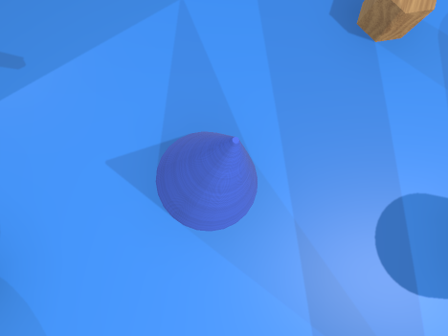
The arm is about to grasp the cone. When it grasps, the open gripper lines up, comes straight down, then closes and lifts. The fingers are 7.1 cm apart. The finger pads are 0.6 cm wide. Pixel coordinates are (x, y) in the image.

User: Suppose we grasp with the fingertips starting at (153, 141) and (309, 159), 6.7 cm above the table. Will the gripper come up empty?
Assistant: No
